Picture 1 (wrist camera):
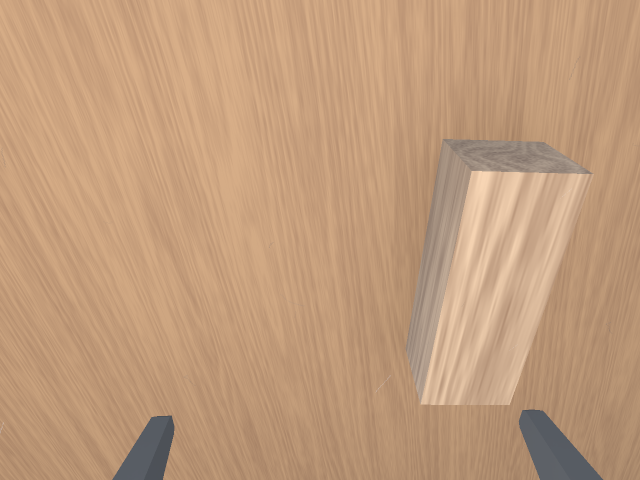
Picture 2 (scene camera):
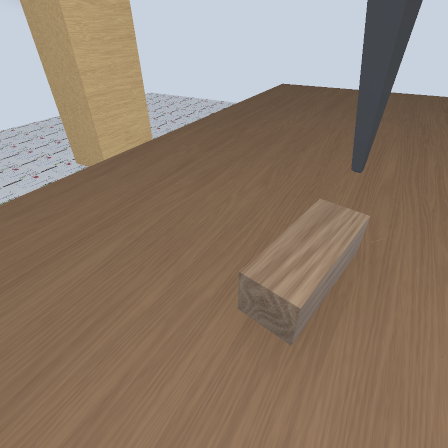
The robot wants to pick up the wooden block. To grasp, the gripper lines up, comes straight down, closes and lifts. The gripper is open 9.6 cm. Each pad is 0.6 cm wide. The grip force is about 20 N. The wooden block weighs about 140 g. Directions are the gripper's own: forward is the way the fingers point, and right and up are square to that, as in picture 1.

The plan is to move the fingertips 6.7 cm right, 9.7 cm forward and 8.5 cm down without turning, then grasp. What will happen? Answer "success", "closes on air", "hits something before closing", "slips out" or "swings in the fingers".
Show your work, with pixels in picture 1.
Open fingertips: [362, 372] and [530, 369]
Their height above the table: 1.4 cm
Way in: clear.
The fingers overlap it by 2.6 cm from their tips.
Width at the pads: 4.5 cm
Once gripped, the pads press on it head-on.
Weight: about 140 g
Center of mass: [478, 281], 6.6 cm horizontally from the middle of where it's gripped
The pads can hold that.
Answer: success

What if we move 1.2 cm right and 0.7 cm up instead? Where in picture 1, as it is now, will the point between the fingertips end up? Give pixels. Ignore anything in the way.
[395, 401]

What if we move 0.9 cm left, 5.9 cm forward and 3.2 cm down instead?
[313, 352]
